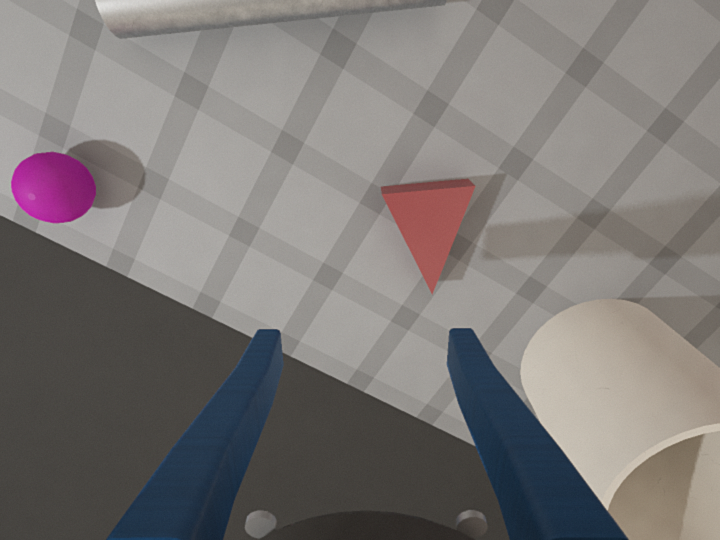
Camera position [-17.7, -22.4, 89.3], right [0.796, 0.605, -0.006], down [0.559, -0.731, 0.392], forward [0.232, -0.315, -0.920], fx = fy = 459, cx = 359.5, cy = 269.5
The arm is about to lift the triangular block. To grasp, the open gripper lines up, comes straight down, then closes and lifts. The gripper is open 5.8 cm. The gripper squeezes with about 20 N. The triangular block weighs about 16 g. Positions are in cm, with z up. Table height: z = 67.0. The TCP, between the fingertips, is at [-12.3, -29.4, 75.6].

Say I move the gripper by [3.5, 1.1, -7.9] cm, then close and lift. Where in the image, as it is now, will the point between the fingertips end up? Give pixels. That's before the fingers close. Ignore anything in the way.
[430, 286]

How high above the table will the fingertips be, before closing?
0.7 cm

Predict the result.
It's held firmly, and lifts cleanly.

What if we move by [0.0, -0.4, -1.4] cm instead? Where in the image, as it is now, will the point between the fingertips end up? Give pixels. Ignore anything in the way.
[358, 334]

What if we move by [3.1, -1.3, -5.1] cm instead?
[398, 342]

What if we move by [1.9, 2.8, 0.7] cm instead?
[462, 331]

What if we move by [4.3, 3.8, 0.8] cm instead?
[537, 349]

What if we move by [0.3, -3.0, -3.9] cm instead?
[329, 349]

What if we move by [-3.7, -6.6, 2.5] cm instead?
[153, 468]

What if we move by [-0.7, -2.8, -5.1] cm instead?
[315, 320]
